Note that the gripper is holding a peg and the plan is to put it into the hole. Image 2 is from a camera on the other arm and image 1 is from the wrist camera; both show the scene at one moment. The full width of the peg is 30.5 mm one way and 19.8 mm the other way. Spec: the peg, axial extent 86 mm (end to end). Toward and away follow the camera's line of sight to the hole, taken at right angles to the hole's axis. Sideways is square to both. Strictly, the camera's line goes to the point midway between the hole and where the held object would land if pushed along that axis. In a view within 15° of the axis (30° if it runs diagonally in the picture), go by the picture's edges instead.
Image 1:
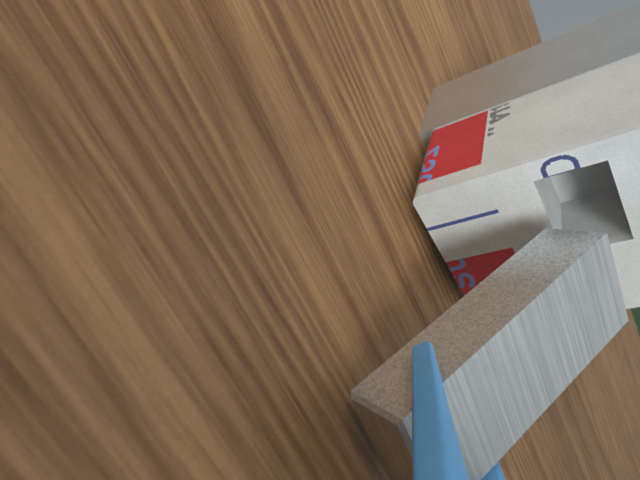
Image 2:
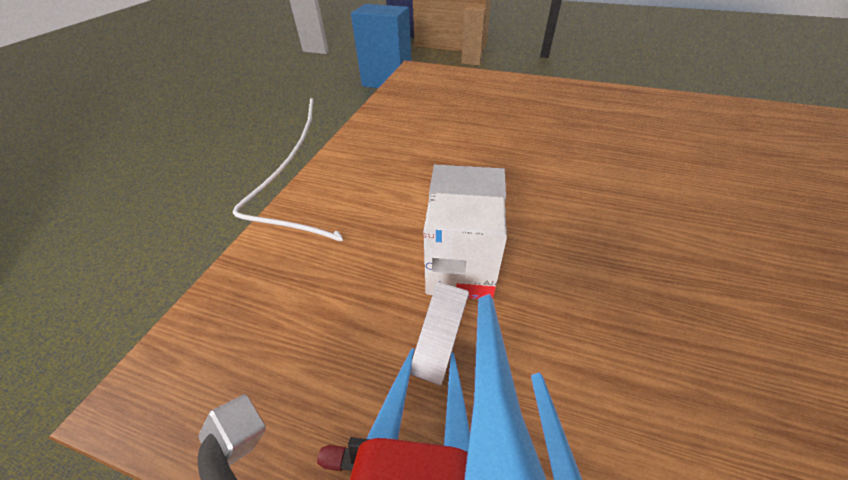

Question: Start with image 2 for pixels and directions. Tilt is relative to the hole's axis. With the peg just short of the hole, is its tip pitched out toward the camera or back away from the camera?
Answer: Out toward the camera
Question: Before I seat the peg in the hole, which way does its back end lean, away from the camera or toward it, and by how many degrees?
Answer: Away from the camera, by 31 degrees.
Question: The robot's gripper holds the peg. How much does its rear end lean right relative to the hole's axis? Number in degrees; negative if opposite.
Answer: -12
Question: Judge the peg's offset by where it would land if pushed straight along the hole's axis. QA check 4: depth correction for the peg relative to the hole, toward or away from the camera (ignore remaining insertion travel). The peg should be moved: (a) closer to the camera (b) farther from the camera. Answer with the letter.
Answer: a
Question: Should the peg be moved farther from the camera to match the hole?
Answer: No
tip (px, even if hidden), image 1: [588, 271]
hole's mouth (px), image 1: [584, 210]
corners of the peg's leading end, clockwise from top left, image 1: [551, 230], [606, 233], [625, 314], [572, 303]
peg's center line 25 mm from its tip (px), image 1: [541, 316]
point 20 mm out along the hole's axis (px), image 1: [588, 249]
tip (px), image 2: [453, 287]
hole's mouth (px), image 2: [448, 266]
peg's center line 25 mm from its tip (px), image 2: [445, 312]
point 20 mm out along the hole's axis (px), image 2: [447, 282]
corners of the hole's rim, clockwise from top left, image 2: [432, 257], [466, 260], [465, 274], [432, 271]
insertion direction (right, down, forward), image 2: [0.11, -0.74, 0.67]
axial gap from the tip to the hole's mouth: 23.2 mm
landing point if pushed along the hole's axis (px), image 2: [454, 267]
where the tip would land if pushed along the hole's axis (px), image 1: [583, 225]
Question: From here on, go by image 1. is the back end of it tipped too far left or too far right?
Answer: left
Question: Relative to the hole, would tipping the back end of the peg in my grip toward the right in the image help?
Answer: Yes
